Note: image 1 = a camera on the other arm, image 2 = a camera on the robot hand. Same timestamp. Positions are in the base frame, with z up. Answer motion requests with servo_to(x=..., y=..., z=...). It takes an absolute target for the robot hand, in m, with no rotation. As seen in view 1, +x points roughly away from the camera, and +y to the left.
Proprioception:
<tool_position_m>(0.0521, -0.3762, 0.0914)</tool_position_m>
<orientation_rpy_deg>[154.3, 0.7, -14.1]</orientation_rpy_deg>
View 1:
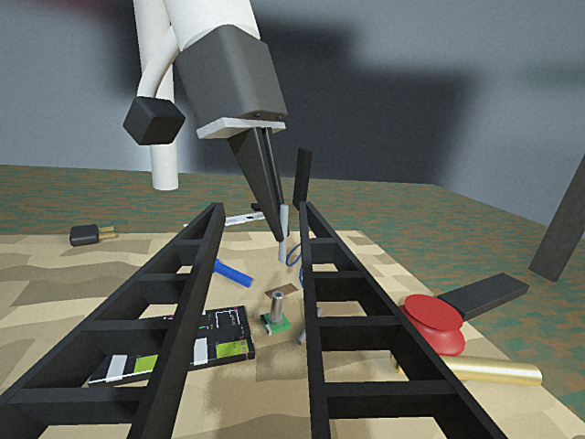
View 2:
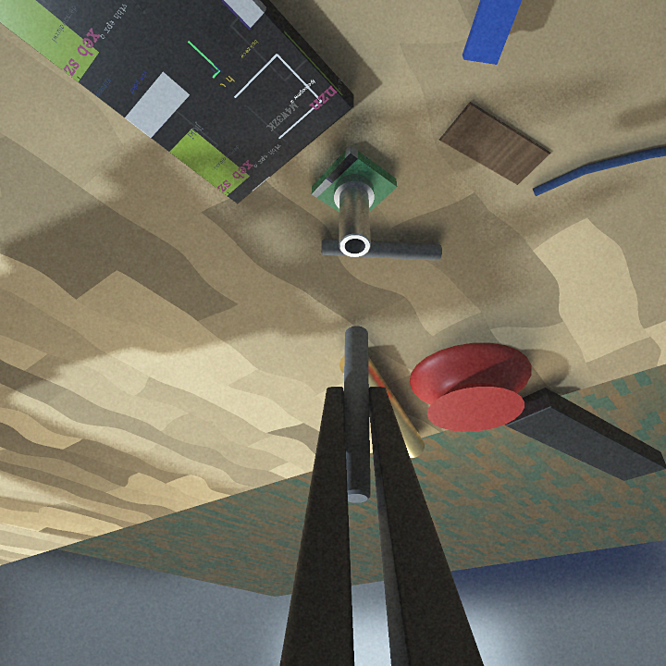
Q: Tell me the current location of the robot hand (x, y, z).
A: (0.0521, -0.3762, 0.0914)
